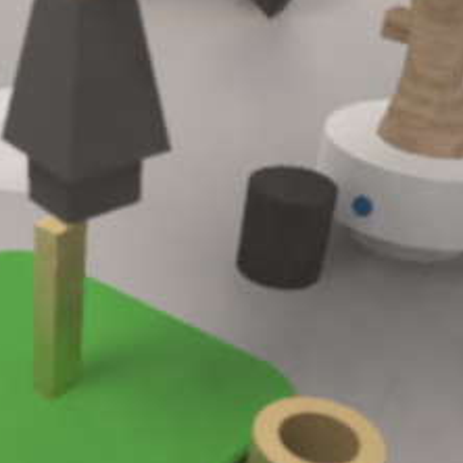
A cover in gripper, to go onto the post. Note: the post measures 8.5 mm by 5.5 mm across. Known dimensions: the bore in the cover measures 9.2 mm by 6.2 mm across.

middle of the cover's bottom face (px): (84, 200)
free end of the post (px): (61, 220)
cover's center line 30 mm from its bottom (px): (85, 18)
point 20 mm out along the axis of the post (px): (64, 116)
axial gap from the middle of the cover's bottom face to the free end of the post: 10.6 mm
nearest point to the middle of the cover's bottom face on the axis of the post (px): (62, 167)
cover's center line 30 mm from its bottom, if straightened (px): (92, 17)
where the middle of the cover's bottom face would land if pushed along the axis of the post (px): (81, 256)

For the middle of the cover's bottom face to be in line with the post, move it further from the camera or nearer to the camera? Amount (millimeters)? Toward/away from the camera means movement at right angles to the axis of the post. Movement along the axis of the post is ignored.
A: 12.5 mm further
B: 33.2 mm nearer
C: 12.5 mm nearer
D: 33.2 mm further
A

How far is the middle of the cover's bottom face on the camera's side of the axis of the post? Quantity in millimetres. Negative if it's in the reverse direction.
12.5

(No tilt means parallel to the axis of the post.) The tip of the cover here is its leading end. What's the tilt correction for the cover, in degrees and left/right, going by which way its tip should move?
2° left

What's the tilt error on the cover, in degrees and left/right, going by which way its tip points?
2° right

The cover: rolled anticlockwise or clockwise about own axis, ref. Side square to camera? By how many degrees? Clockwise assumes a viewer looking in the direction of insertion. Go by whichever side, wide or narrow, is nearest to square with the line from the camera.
anticlockwise, 35 degrees

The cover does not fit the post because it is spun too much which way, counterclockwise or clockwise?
clockwise

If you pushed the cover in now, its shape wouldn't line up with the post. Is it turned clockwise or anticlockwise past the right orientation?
It's turned clockwise past it.

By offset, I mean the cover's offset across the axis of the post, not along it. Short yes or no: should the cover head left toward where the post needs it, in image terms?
Yes

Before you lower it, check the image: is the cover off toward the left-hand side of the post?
No
